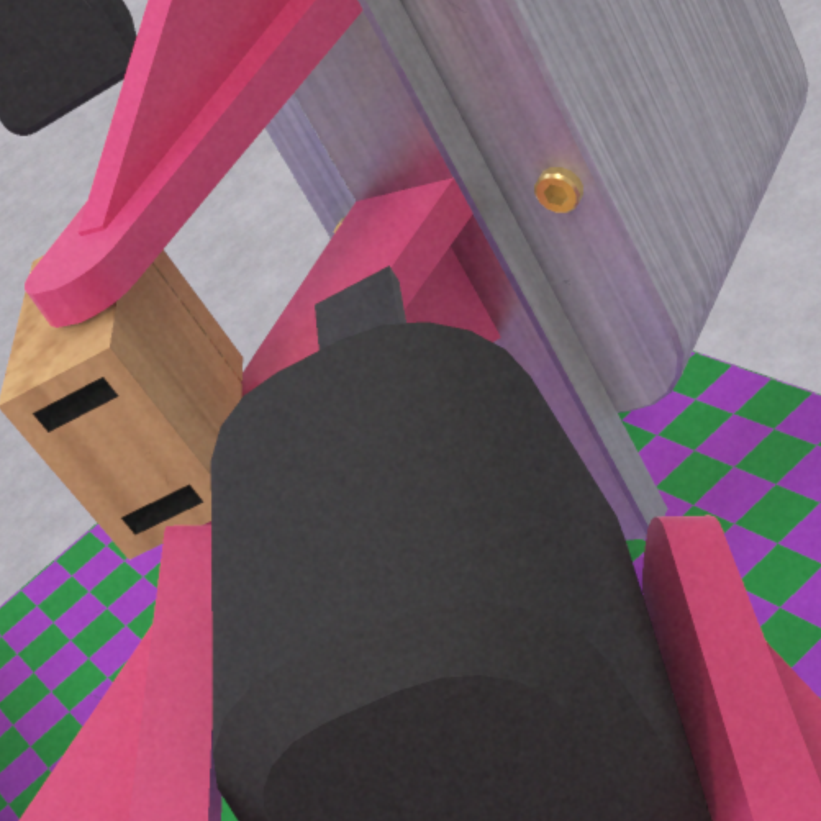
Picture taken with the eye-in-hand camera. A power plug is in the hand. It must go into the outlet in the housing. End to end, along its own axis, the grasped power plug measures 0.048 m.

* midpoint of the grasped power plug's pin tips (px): (397, 350)
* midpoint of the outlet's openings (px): (119, 458)
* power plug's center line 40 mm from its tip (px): (460, 739)
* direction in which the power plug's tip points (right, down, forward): [-0.04, -0.61, 0.79]
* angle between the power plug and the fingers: 2°
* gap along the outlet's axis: 5.2 mm
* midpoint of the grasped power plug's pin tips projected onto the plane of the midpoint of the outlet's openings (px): (393, 314)
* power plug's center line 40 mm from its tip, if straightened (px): (431, 734)

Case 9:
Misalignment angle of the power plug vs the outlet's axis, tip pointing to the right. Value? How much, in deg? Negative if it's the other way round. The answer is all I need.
-2

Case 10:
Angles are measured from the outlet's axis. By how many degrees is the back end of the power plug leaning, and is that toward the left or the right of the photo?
2°, toward the right.

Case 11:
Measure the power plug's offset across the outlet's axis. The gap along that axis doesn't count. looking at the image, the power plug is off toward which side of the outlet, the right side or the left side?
the right side

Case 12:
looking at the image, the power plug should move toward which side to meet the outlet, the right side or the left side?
the left side

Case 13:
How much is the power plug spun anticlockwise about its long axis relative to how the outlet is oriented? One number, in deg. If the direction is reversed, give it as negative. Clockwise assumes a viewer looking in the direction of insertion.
-1

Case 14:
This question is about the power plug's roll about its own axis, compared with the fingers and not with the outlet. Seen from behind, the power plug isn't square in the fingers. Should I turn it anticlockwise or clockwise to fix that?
clockwise

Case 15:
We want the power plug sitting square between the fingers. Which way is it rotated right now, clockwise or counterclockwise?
Right now it's rotated counterclockwise, by 30°.

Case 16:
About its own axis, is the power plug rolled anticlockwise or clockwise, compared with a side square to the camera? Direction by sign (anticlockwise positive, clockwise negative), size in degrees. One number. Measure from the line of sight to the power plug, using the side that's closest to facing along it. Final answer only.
+21

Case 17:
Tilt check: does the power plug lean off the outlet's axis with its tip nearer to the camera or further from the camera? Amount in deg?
0°

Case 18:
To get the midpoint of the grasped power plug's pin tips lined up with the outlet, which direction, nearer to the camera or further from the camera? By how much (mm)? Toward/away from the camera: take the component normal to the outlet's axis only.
further, 14.9 mm

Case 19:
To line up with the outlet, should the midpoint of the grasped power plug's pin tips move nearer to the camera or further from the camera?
further
